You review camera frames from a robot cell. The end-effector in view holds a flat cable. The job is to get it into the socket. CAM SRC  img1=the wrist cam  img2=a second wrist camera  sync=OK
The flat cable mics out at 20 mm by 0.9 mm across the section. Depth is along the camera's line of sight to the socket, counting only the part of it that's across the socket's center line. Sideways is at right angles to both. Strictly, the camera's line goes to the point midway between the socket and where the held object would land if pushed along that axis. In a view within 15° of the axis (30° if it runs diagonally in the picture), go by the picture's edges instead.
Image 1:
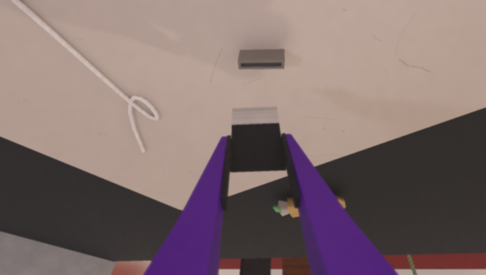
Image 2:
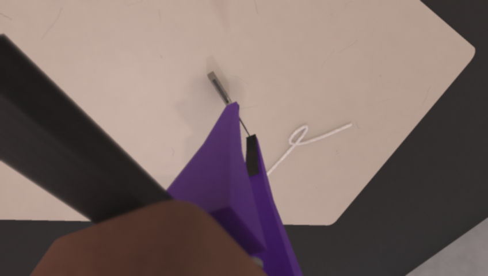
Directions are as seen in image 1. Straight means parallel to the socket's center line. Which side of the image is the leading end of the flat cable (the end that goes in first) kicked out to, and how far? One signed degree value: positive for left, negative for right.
6°
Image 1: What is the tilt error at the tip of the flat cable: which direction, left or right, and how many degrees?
Left, 6°
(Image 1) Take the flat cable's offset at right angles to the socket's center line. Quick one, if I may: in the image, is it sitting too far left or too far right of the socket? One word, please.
left
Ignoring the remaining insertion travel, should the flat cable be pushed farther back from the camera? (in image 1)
No.
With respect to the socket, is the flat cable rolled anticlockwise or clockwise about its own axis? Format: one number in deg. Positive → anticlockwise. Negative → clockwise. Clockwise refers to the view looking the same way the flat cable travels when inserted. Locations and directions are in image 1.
-2
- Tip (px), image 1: (254, 107)
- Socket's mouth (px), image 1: (261, 65)
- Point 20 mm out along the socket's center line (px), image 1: (259, 89)
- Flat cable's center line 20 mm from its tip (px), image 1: (256, 143)
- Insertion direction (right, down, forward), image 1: [0.09, -0.77, 0.63]
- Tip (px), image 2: (235, 110)
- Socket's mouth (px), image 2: (221, 91)
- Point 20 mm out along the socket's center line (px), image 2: (227, 103)
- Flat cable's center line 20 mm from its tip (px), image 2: (242, 124)
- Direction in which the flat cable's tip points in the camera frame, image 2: [-0.25, -0.47, 0.85]
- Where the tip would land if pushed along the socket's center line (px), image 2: (224, 92)
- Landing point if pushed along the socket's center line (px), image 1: (258, 68)
